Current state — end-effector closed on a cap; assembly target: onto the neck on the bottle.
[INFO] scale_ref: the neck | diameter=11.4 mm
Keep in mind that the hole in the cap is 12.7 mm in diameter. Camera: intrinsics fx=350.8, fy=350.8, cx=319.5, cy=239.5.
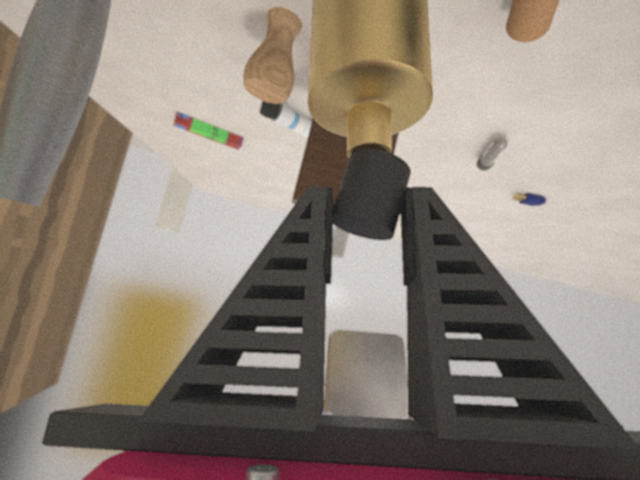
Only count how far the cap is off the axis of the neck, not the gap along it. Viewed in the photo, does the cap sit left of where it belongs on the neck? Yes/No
No
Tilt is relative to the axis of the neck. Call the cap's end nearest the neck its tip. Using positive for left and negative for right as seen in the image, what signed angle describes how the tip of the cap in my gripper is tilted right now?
-15°
